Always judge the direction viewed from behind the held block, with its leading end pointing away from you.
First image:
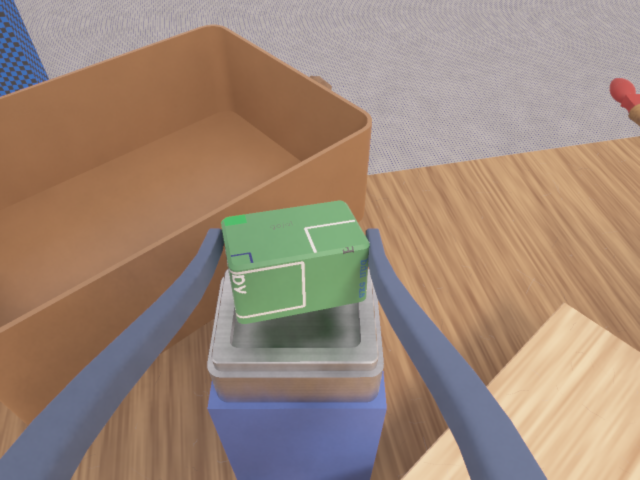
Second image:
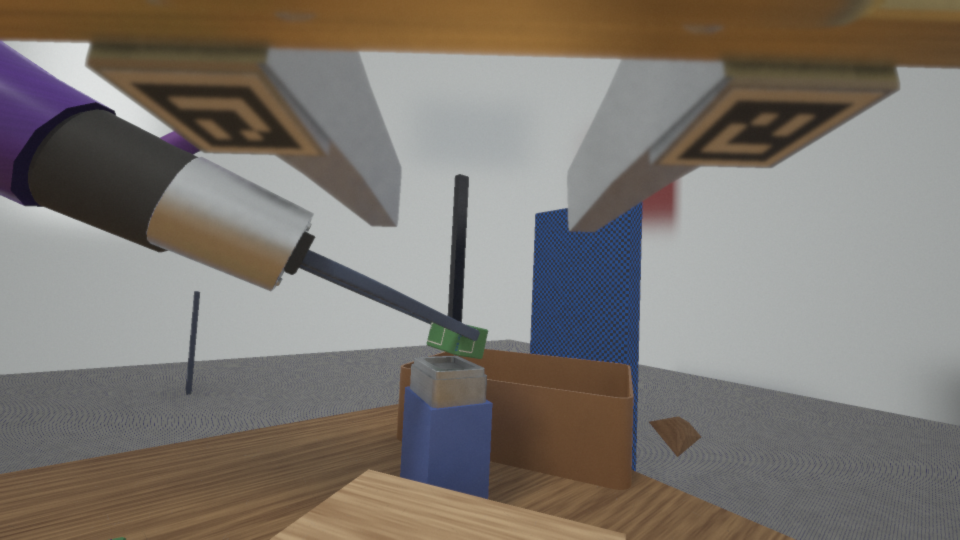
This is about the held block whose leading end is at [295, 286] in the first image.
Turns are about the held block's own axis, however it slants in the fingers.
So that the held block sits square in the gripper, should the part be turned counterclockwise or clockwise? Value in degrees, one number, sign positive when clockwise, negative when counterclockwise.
15
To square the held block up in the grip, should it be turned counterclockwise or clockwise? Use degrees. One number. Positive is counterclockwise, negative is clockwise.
-15
